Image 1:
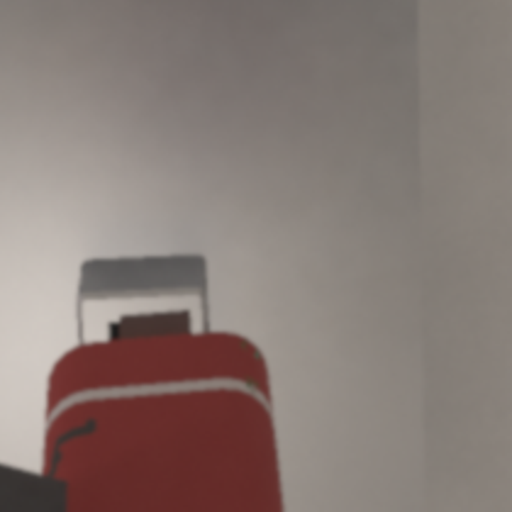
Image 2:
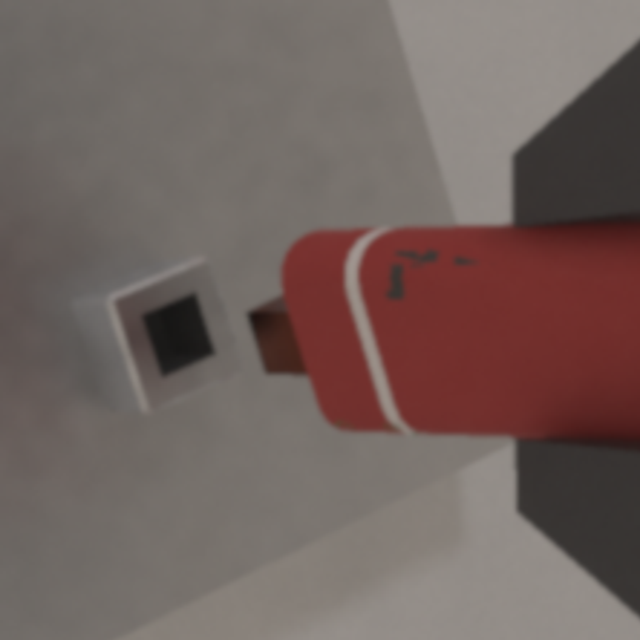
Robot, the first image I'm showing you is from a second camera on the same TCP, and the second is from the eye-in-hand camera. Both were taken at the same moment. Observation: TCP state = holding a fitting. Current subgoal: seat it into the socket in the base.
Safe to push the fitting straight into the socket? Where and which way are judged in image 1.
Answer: Not yet. Swing the fitting's tail end 4° further from the camera, pivoting on its tip. Shift the fitting 0.09 cm to the left and 0.43 cm further from the camera. Then slide it straight in.
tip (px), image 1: (157, 344)
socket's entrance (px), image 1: (144, 352)
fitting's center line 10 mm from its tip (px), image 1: (159, 418)
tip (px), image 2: (278, 330)
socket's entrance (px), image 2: (178, 334)
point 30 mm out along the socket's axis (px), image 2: (463, 331)
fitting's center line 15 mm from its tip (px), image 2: (434, 331)
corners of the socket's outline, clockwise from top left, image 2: (140, 314), (195, 291), (216, 354), (161, 378)
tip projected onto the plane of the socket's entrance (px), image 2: (228, 331)
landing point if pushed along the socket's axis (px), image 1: (159, 299)
